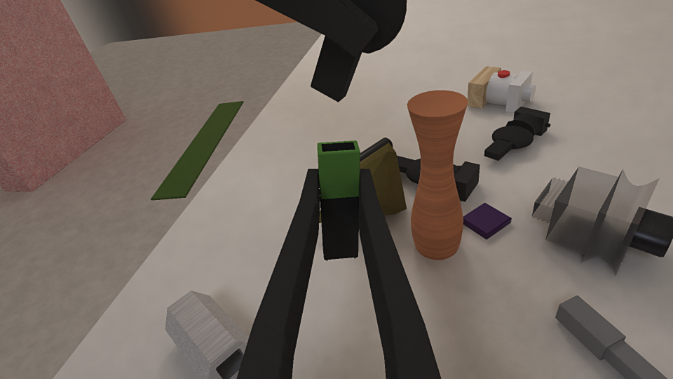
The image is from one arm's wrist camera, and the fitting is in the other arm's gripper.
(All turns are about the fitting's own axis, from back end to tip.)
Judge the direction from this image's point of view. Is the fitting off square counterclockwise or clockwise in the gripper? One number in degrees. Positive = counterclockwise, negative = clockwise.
-31

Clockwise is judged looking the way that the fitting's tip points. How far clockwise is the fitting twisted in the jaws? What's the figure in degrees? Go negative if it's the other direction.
31

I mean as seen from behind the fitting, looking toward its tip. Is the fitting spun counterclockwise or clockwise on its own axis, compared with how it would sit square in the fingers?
clockwise

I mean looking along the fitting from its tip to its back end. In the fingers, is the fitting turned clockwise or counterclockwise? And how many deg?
counterclockwise, 31°
